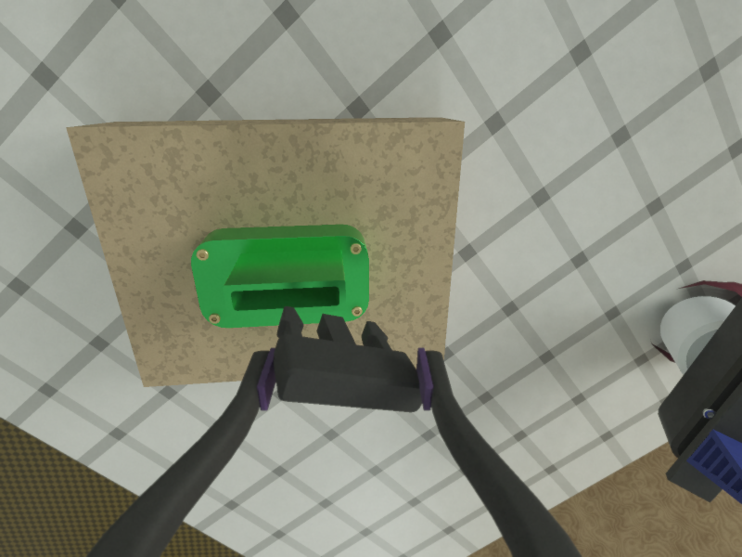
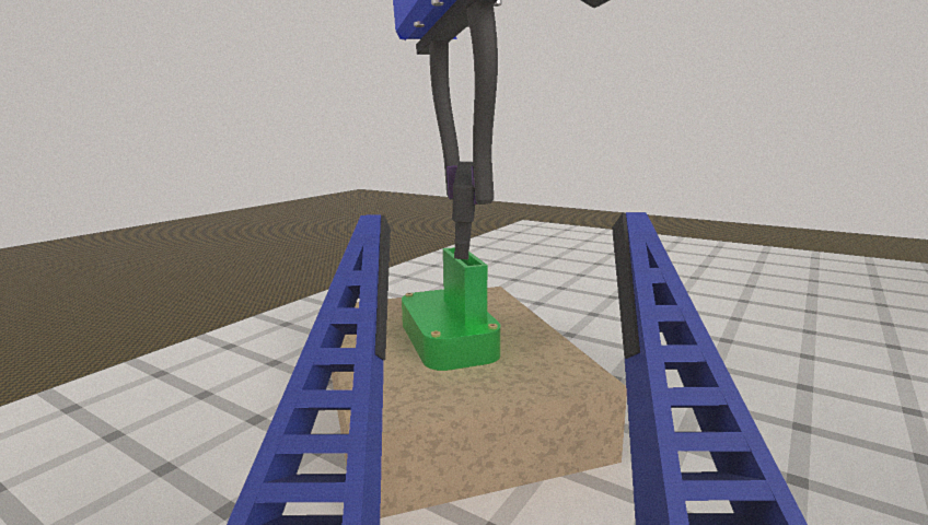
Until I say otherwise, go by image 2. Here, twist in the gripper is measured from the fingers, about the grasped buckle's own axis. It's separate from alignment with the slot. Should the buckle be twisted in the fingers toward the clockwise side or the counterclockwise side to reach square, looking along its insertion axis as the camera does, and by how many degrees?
the counterclockwise side, 20 degrees

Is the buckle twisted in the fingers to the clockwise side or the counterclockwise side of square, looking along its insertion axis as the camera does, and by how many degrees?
the clockwise side, 20 degrees

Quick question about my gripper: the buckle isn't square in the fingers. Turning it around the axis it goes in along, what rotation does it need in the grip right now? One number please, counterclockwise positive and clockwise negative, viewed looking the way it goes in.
20°

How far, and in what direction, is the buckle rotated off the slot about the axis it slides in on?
20 degrees clockwise

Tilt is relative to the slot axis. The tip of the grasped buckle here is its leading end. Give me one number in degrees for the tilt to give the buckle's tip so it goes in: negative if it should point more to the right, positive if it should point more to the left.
-3°

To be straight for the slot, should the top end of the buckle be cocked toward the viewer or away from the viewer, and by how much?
Away from the viewer, 11°

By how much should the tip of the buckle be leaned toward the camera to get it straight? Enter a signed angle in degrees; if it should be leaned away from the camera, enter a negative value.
11°

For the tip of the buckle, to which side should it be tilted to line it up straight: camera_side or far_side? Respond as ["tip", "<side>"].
["tip", "camera_side"]

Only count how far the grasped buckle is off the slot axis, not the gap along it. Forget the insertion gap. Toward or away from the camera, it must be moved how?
Away from the camera

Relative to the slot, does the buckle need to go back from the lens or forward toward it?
Back from the lens, 15.2 mm.

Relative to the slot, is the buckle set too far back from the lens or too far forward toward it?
Too far forward toward the lens, 15.2 mm.
